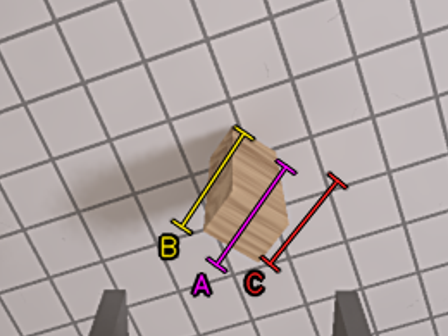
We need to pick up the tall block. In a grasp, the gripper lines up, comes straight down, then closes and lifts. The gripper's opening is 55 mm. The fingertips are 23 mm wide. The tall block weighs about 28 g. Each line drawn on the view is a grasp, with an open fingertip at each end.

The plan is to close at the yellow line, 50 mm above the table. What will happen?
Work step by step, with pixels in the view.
Open fingertips: (181, 226) and (244, 133)
Way in: clear.
The fingers overlap it by 24 mm from their tips.
Width at the pads: 22 mm
Once gripped, the pads press on it head-on.
Weight: about 28 g
Center of mass: (244, 186), 12 mm horizontally from the middle of where it's gripped
The pads can hold that.
Answer: It's held firmly, and lifts cleanly.
